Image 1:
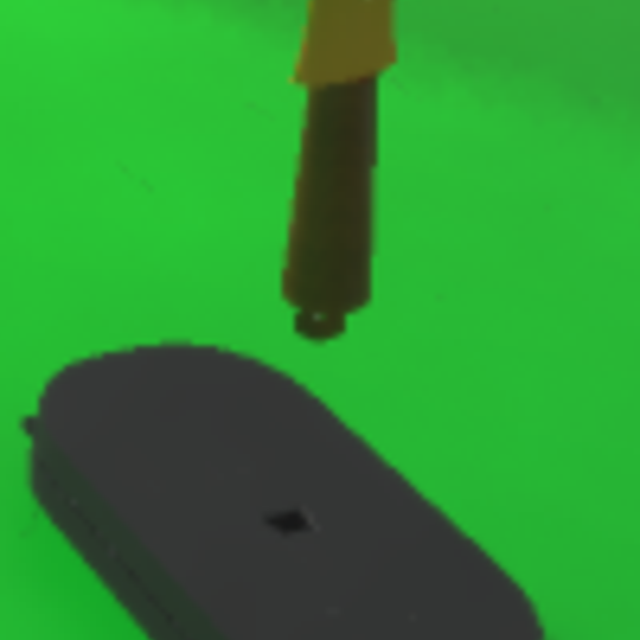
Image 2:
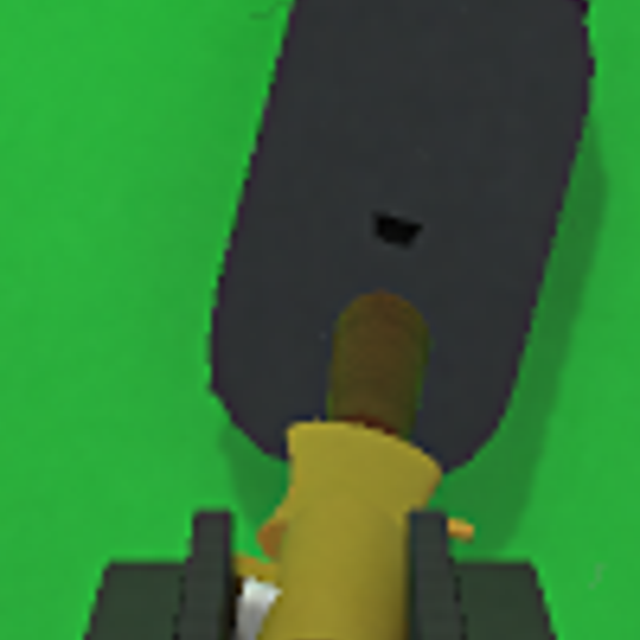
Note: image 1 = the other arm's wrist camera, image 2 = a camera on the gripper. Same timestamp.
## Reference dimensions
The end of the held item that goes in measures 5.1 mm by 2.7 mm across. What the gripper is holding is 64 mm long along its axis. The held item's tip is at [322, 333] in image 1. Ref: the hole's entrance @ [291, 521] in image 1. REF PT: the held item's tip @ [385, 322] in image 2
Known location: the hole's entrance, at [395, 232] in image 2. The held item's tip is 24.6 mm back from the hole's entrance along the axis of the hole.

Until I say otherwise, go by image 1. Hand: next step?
Swing the held item's back end 7° to the right and 3° further from the camera, pivoting on its tip. Shift the held item 1.4 mm to the right and 1.8 mm further from the camera. Then guide it straight in.
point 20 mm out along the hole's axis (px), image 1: [328, 365]
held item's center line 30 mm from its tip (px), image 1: [345, 69]
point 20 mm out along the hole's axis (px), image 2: [405, 305]
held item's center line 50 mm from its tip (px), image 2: [342, 590]
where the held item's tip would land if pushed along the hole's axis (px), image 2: [375, 230]
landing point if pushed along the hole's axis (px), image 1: [276, 527]
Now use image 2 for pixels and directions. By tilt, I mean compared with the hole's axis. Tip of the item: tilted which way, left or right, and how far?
5° to the right
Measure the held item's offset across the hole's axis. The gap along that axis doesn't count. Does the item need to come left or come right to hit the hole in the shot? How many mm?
Right, 2.2 mm
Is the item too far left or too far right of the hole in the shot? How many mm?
Left, 2.2 mm
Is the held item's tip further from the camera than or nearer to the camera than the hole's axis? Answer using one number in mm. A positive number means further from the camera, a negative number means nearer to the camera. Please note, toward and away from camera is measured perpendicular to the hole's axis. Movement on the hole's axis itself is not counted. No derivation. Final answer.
-0.5
